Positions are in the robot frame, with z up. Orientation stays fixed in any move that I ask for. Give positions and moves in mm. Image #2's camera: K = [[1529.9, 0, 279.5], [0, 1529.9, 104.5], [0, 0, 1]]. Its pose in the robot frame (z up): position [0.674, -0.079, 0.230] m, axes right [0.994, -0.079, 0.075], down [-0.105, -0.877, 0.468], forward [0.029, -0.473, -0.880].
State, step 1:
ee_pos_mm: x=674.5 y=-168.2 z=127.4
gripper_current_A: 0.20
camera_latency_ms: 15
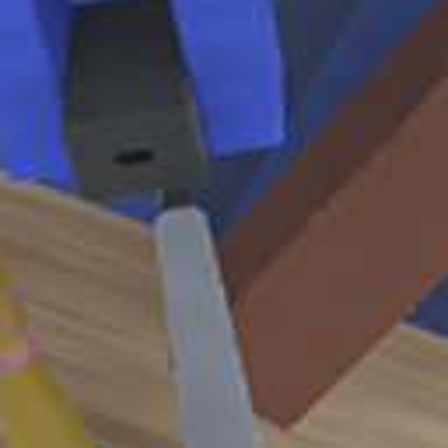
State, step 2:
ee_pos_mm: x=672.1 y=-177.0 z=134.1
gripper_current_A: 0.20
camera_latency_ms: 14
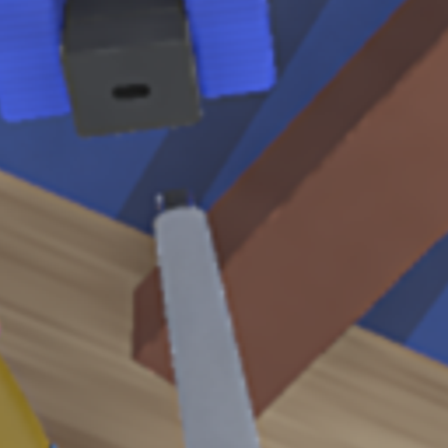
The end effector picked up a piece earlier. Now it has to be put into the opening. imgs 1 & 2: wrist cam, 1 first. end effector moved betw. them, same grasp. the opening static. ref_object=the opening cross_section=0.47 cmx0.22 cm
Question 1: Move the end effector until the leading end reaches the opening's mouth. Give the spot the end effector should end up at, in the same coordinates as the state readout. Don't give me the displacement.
x=668.2 y=-166.0 z=127.9
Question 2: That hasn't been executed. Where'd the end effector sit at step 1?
x=674.5 y=-168.2 z=127.4
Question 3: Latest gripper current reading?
0.20 A
